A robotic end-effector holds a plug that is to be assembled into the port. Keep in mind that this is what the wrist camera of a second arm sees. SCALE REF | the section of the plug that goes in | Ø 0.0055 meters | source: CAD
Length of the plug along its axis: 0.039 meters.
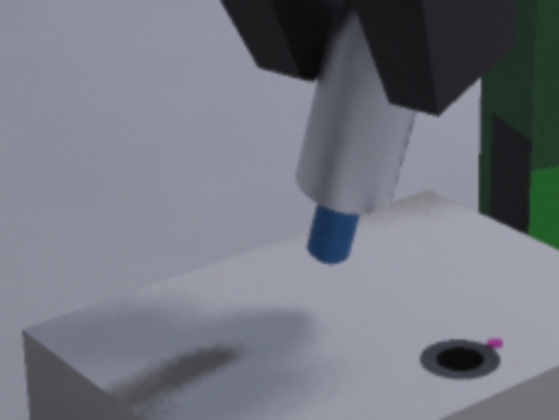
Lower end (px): [326, 254]
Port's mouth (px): [460, 359]
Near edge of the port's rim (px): [460, 371]
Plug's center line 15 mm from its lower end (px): [351, 156]
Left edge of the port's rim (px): [435, 359]
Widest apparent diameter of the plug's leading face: 31 px
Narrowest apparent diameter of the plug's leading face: 18 px
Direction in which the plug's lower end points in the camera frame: [-0.21, 0.83, 0.52]
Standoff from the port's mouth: 8.1 mm
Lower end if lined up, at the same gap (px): [461, 298]
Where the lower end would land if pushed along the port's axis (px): [327, 313]
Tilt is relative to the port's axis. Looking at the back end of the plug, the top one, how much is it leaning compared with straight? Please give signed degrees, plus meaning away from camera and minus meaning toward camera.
-11°
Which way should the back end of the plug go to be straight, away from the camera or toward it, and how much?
Away from the camera, 11 degrees.
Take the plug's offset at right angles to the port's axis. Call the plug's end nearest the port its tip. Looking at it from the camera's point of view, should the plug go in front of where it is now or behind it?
front
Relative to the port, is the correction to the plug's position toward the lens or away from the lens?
Toward the lens
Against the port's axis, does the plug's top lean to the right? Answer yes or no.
Yes
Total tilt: 17°
